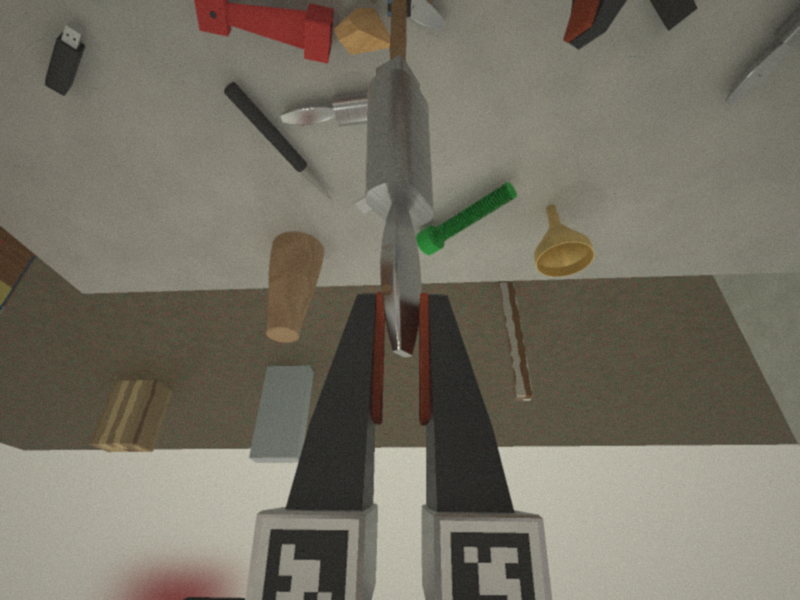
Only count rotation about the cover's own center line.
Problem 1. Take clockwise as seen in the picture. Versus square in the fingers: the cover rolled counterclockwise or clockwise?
counterclockwise
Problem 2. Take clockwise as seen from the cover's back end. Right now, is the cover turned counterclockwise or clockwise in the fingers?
counterclockwise
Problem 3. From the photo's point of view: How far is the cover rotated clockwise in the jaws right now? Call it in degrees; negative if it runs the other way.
-30
